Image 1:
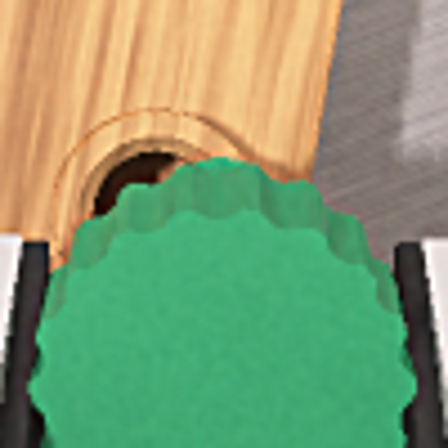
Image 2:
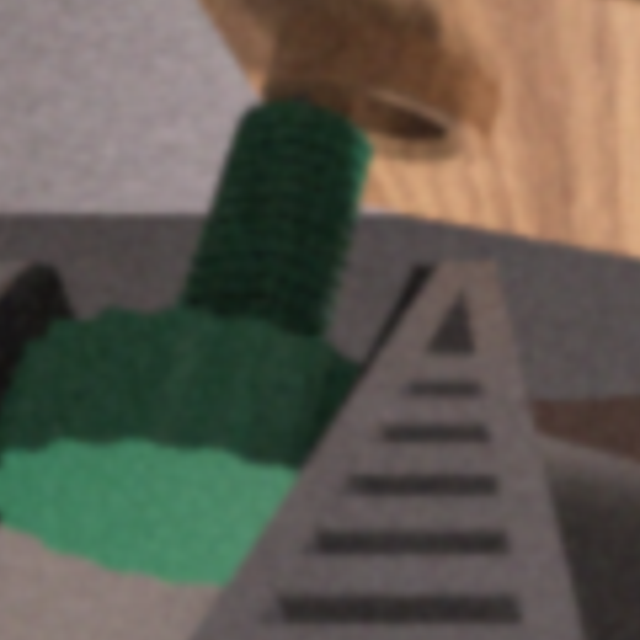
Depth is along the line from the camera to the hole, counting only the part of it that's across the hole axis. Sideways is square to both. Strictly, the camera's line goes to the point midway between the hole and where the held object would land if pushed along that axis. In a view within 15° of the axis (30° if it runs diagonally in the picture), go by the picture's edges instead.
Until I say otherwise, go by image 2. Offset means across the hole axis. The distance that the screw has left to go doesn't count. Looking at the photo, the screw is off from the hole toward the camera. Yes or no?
No

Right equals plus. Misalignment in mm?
-5 mm

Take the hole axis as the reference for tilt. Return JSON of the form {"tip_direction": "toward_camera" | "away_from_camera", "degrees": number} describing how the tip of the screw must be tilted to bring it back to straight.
{"tip_direction": "toward_camera", "degrees": 17}

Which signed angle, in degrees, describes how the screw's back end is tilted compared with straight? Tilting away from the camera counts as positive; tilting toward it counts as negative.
-17°

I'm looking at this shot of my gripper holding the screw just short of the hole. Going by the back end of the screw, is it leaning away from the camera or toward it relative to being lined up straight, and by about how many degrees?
Toward the camera, 17°
